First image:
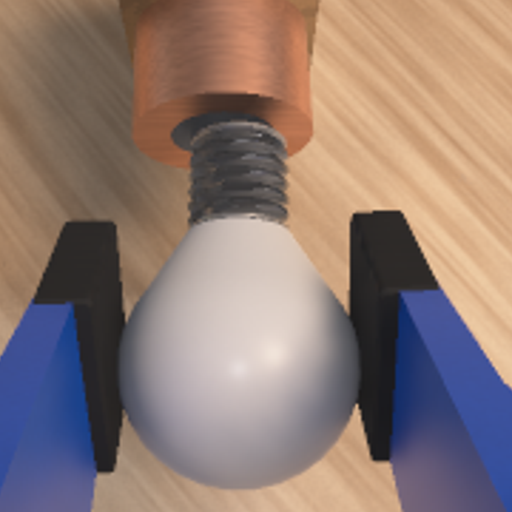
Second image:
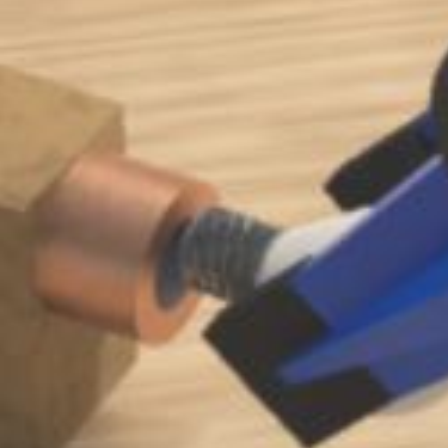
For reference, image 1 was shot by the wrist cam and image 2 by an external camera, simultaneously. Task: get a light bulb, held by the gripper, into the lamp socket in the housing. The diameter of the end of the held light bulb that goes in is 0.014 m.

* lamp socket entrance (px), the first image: (222, 135)
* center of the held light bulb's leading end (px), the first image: (238, 141)
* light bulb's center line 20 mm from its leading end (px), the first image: (238, 278)
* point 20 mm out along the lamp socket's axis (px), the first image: (226, 268)
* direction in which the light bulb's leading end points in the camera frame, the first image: [-0.02, -0.92, 0.39]
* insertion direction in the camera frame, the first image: [-0.05, -0.92, 0.39]
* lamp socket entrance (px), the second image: (179, 263)
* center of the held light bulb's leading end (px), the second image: (199, 245)
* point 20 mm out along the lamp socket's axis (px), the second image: (296, 302)
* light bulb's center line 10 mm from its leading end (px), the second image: (256, 266)
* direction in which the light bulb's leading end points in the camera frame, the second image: [-0.90, -0.29, 0.33]
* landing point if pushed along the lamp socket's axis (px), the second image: (185, 241)
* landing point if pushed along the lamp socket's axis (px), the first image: (238, 126)
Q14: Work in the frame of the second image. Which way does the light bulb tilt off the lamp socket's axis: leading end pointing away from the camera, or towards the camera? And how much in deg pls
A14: 1° away
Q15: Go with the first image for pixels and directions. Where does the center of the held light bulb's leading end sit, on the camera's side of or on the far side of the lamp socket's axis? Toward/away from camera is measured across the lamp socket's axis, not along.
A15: camera's side
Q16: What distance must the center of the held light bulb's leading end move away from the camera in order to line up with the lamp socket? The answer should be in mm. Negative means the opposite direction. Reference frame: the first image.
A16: 3
